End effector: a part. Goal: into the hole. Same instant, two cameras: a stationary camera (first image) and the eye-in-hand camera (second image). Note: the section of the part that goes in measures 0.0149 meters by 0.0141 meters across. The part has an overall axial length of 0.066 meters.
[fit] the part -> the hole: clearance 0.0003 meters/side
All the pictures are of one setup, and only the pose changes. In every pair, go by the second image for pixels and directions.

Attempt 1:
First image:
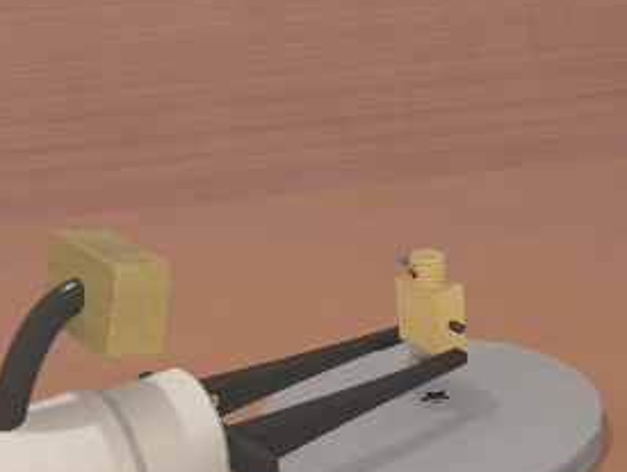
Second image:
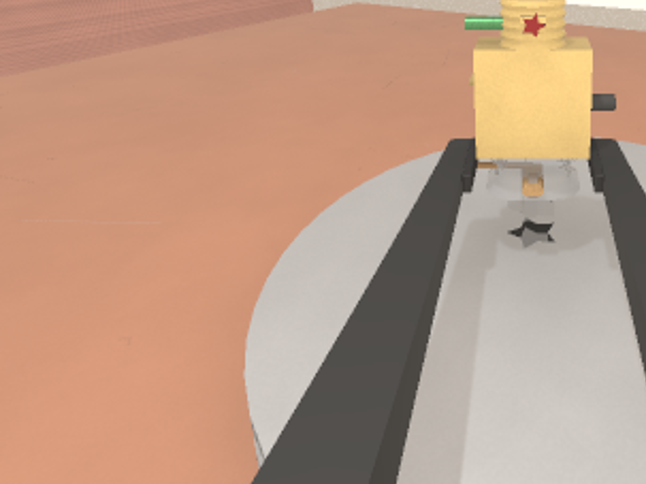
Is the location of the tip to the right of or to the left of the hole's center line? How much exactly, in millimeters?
0 mm
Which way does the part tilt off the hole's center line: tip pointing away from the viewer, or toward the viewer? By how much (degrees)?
0.0 degrees
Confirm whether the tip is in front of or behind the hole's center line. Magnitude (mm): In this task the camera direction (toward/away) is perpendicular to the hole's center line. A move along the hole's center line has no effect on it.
0 mm

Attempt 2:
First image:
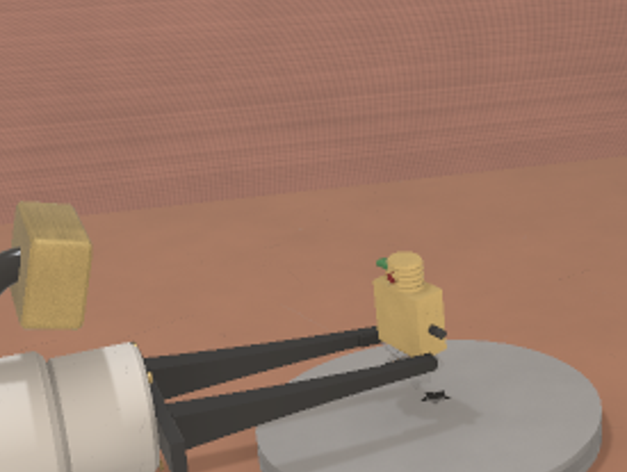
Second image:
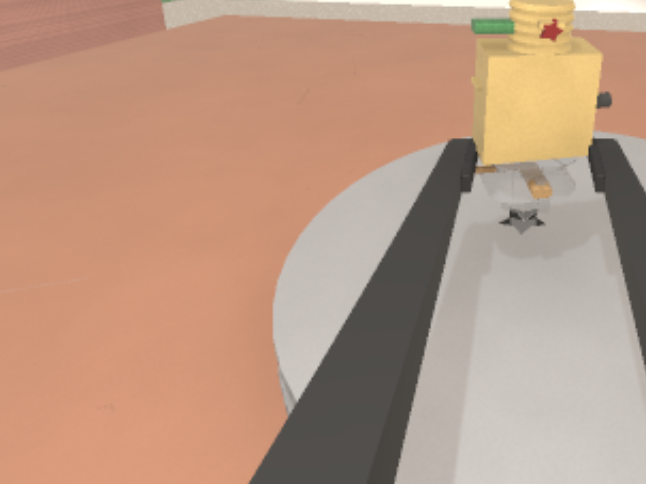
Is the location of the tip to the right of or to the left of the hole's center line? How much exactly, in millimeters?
Right, 1 mm
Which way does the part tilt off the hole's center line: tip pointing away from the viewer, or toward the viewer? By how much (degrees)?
Away, 3.3 degrees
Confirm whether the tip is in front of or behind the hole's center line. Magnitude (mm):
In front, 10 mm
